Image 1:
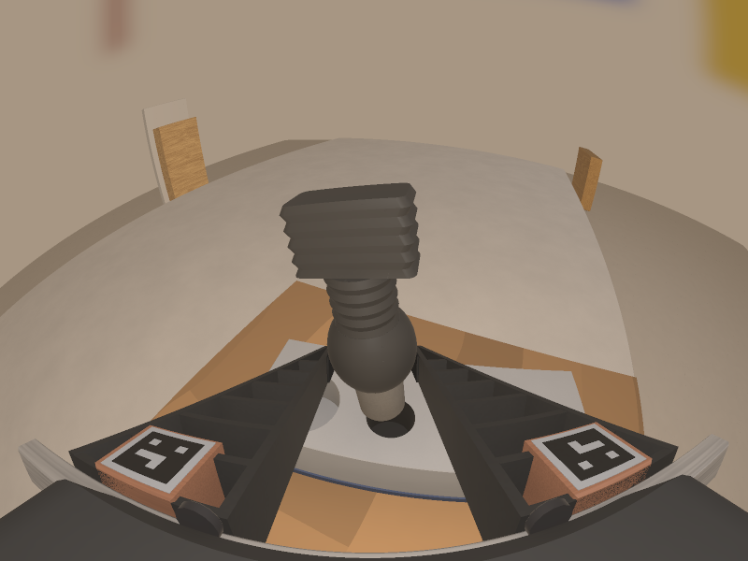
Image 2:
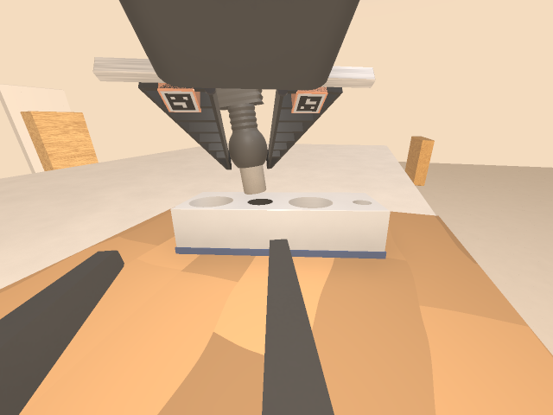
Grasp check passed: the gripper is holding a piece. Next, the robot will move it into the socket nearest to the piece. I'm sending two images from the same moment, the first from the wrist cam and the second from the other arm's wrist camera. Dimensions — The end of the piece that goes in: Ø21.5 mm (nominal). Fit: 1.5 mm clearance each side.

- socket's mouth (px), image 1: (390, 417)
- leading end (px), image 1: (382, 403)
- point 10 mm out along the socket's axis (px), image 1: (391, 406)
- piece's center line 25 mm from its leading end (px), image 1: (376, 369)
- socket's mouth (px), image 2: (260, 201)
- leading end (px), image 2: (255, 191)
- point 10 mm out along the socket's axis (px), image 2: (259, 191)
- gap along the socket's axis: 9.7 mm
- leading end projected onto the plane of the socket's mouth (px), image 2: (255, 201)
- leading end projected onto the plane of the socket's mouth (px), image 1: (382, 414)
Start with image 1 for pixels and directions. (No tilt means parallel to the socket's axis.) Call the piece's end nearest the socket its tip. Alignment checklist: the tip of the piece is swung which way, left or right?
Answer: right
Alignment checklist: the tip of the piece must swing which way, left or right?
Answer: left
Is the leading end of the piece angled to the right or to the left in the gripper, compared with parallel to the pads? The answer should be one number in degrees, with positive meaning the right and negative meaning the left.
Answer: 6.9
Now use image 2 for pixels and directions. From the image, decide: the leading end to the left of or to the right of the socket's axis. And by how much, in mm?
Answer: 4.3 mm left
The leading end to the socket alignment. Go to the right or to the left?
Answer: right
